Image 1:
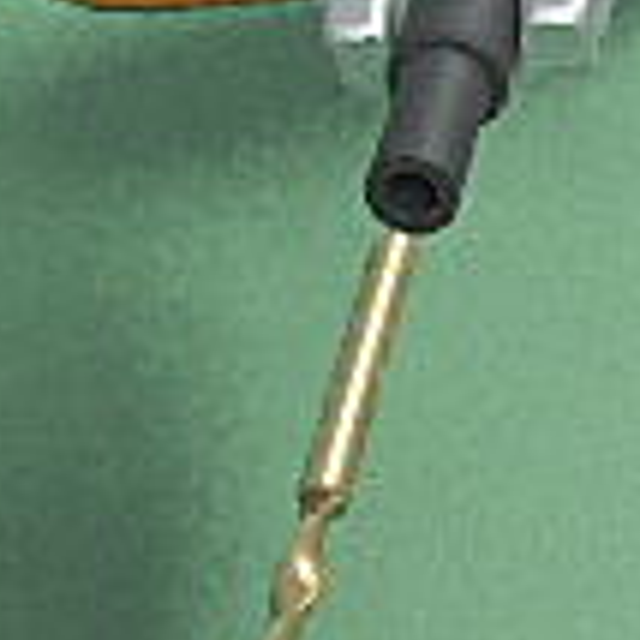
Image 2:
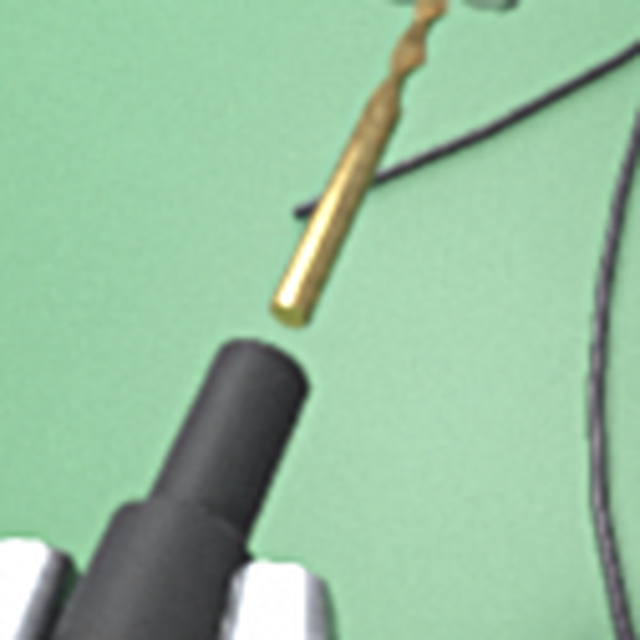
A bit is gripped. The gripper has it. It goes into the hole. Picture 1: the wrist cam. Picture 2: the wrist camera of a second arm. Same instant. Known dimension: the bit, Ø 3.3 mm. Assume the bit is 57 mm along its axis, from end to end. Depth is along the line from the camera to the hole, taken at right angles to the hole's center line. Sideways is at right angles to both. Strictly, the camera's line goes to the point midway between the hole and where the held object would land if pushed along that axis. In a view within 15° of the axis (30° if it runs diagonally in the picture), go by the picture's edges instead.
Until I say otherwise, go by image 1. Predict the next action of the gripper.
It's lined up and straight, so push it straight in.

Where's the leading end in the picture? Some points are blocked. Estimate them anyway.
[395, 246]

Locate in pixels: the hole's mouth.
[411, 196]

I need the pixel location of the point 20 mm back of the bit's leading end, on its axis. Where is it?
[339, 439]

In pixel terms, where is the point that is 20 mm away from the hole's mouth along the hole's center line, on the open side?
[357, 375]

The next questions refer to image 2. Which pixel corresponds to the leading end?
[289, 316]

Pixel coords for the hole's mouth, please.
[262, 375]

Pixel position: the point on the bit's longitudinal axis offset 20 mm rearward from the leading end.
[365, 149]

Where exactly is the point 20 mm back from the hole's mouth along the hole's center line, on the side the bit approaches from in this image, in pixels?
[344, 196]

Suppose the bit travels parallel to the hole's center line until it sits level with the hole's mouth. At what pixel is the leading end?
[262, 375]

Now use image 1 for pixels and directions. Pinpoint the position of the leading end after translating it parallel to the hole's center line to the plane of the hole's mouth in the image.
[411, 196]
